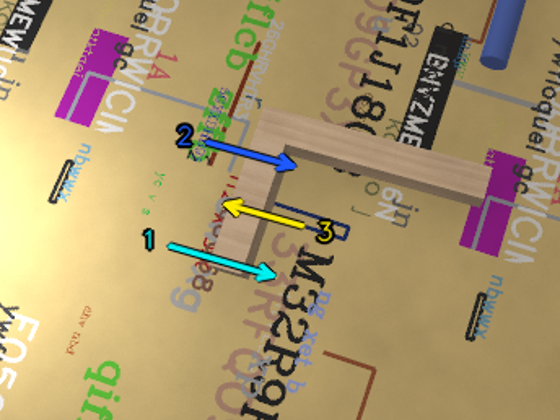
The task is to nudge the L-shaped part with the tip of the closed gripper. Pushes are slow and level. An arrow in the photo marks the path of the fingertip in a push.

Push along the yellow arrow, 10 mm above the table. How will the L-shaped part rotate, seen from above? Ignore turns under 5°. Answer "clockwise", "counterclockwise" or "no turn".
clockwise
